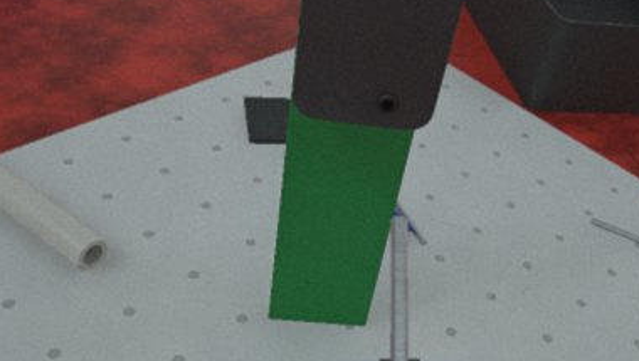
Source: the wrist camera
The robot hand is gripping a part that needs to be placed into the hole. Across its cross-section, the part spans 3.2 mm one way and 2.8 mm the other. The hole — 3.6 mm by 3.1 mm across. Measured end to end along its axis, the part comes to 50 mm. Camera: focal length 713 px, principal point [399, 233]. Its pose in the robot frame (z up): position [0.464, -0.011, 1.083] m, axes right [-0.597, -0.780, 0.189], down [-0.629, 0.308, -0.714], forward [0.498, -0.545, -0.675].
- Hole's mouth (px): [387, 105]
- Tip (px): [399, 219]
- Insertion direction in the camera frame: [-0.06, -0.69, 0.72]
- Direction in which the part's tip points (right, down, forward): [0.00, -0.88, 0.47]
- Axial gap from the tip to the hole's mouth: 55.6 mm
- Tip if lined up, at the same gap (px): [399, 257]
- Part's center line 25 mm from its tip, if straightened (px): [407, 318]
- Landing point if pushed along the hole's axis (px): [387, 69]

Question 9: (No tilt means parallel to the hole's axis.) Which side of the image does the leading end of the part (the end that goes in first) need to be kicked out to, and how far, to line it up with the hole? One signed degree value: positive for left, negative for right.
4°

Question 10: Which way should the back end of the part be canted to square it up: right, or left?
It should be canted right.

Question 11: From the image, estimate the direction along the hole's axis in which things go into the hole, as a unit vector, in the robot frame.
[0.83, -0.56, 0.00]

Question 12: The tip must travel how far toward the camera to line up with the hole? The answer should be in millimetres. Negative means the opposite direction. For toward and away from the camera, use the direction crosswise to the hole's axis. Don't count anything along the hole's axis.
-10.8

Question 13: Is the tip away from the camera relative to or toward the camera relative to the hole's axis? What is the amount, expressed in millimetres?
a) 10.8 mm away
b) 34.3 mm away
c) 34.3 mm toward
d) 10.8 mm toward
d

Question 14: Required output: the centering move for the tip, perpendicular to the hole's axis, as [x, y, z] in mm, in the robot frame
[-1.2, -1.7, -10.7]

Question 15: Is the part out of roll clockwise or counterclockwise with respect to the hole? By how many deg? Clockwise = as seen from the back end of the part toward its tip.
Unclear from this view: somewhere between 14° clockwise and 24° counterclockwise. A closer look or another angle would help.

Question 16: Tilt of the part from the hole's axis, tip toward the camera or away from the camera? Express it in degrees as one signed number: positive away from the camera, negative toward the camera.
-18

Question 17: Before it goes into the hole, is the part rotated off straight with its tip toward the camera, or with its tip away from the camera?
It's rotated with its tip toward the camera.
